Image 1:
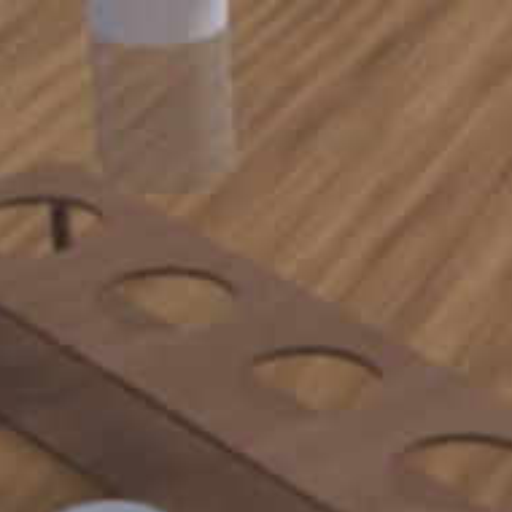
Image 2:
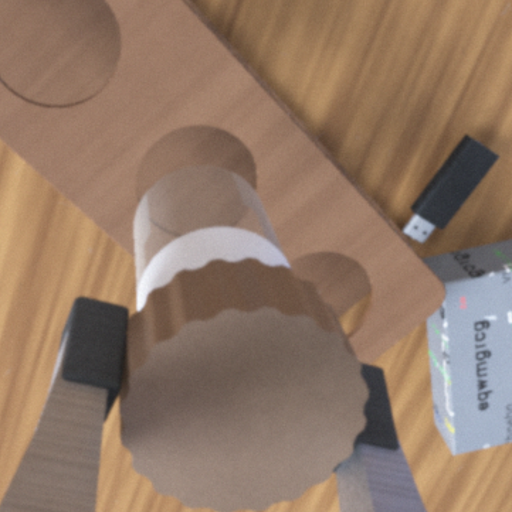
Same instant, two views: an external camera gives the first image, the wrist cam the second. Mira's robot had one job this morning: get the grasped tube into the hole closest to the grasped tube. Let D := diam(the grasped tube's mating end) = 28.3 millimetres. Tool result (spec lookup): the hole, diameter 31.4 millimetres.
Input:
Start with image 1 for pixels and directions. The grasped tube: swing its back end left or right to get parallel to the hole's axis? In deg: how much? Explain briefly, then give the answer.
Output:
Tip at (166, 166)
30 mm back along its center line: (158, 29)
If it were straight, that would be at (158, 29)
The difference has a component of 0.0 px left
At about 4.9 px/mm, that's 0.0 / 4.9 = 0.0 mm
Its back end leans asin(0.0 / 30) = 0° that way
Answer: 0 degrees

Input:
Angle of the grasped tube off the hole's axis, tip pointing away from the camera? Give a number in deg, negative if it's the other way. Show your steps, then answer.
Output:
If it were straight, the grasped tube would be seen about 66° from end-on
It's seen about 66° from end-on
Its back end leans 66 - 66 = 0°
Answer: 0

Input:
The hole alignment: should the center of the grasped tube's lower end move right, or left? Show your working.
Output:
Tip at (166, 166), hole at (164, 299)
Gap along the axis ≈ 32.6 mm
Pushed straight in, it lands at (175, 306)
Its miss has a component of 10.5 px right
Scale that way ≈ 4.59 px/mm
Offset = 10.5 / 4.59 = 2.3 mm
Answer: Left

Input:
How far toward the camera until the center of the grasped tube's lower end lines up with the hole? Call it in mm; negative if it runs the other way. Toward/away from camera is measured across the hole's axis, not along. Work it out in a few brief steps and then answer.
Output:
Image 1: tip at (166, 166), hole at (164, 299)
Image 2: tip at (199, 225), hole at (197, 183)
Let g be the gap along the axis, d the offset away from image 1's camera, and s the offset to the right in image 1
s ≈ 2.3 mm
In image 1 it looks 27.5 mm out along the axis: 0.9 g + 0.45 d = 27.5
In image 2 it looks 8.7 mm out along the axis: 0.38 g + 0.92 d - 0.1 s = 8.7
Solving: g = 32.4 mm, d = -3.7 mm
Answer: -3.7
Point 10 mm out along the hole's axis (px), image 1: (162, 257)
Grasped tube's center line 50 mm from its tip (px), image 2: (231, 355)
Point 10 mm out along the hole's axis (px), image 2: (201, 198)
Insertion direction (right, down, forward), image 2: [-0.11, -0.38, 0.92]
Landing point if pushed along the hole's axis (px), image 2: (187, 172)

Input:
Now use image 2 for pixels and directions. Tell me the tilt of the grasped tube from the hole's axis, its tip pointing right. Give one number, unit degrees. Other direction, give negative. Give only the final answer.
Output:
0
